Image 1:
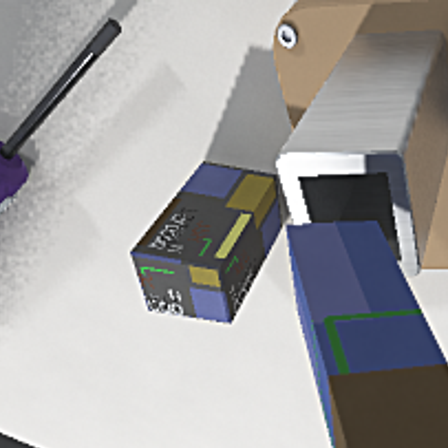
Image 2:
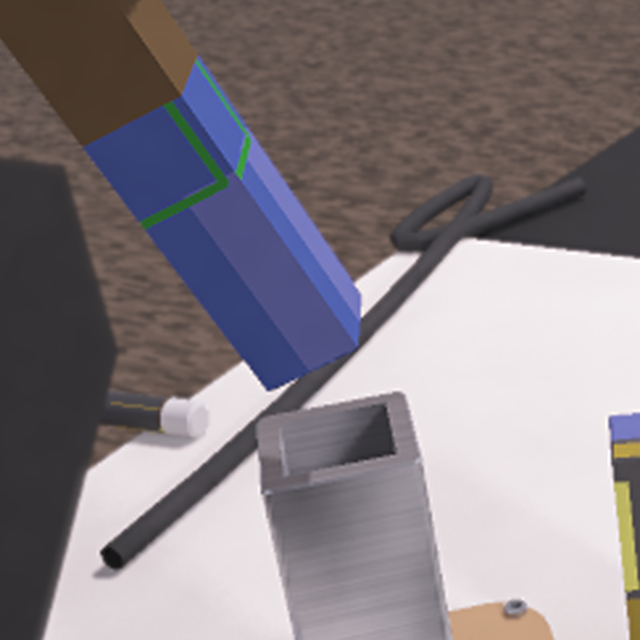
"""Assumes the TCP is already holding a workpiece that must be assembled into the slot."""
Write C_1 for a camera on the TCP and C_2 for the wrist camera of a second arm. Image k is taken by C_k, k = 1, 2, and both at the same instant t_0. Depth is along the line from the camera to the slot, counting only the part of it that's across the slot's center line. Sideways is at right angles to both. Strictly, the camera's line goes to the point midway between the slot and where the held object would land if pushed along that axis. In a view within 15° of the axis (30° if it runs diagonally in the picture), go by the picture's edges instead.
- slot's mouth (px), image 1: [352, 220]
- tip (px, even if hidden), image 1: [335, 265]
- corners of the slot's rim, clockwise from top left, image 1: [296, 175], [387, 172], [402, 261], [321, 263]
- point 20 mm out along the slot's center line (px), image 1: [328, 278]
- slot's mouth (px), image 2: [336, 438]
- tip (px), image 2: [318, 345]
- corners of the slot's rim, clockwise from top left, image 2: [278, 423], [385, 402], [397, 454], [283, 477]
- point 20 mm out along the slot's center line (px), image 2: [312, 317]
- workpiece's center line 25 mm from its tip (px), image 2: [219, 208]
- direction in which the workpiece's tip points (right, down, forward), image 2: [0.43, 0.76, 0.49]
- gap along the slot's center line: 15.3 mm
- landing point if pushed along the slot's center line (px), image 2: [336, 437]
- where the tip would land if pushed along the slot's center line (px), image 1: [352, 221]
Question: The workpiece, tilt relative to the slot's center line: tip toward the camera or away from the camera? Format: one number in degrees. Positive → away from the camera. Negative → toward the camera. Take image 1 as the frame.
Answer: 13
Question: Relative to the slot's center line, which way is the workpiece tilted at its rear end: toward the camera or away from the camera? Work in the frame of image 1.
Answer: toward
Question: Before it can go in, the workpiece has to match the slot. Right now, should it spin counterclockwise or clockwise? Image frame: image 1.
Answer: counterclockwise
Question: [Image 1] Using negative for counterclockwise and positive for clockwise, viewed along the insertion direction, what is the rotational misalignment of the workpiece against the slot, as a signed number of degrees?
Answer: +9°
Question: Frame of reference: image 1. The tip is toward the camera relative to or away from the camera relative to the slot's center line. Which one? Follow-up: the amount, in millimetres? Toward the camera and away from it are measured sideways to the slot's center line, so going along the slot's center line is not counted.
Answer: away, 0.1 mm
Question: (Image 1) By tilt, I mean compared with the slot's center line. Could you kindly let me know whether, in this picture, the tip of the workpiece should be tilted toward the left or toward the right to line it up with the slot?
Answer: The tip should be tilted toward the right.
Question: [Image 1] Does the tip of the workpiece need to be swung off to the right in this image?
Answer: Yes.
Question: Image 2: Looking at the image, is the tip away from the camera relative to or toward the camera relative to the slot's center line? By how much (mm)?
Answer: away, 0.2 mm
